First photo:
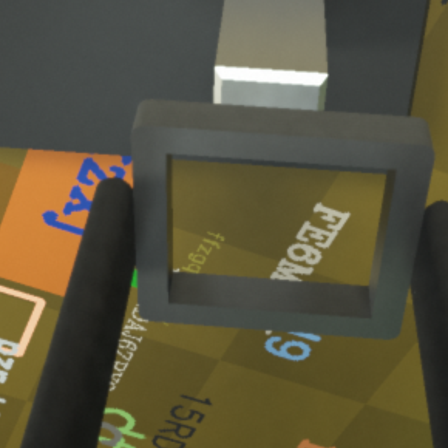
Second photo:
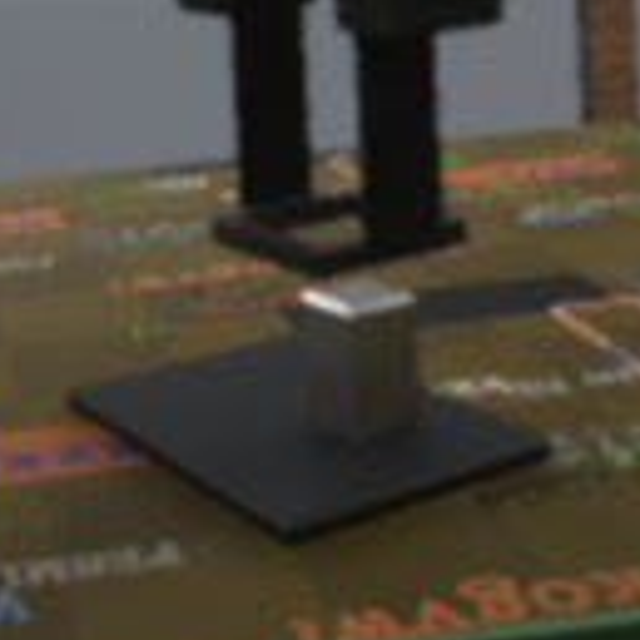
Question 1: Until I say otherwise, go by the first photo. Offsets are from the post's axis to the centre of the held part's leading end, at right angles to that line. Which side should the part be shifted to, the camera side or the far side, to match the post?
The camera side, 5 mm.

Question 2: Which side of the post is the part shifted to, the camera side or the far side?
The far side, 5 mm.

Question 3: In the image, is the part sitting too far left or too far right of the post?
Right

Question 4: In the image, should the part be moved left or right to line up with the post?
Left

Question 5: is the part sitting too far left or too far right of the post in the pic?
too far right
